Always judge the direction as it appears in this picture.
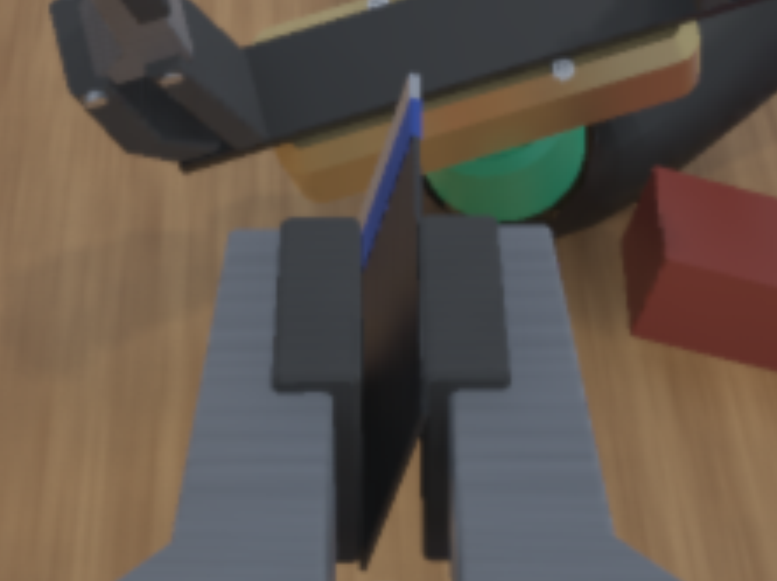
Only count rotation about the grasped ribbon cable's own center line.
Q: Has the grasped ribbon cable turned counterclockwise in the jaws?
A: no
